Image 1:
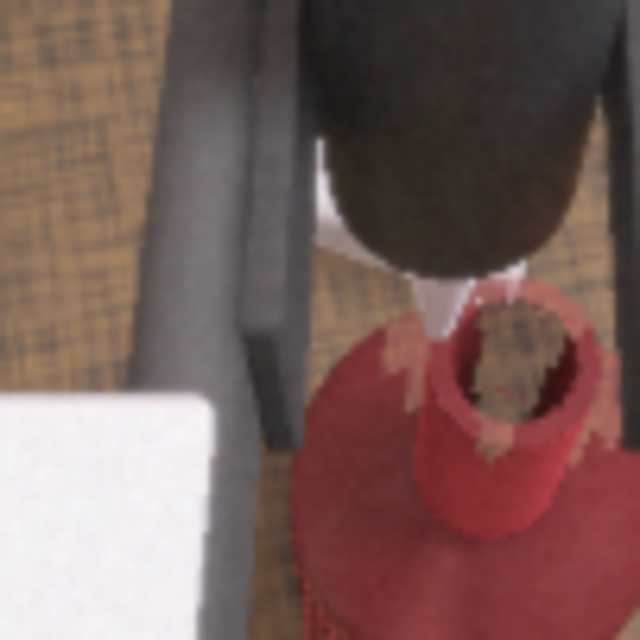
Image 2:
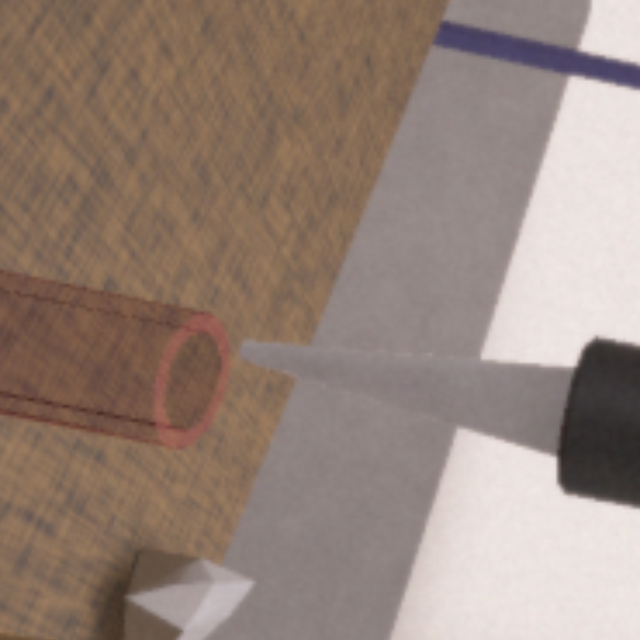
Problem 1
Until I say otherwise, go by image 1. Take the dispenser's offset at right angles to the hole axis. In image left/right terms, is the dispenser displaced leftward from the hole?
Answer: Yes
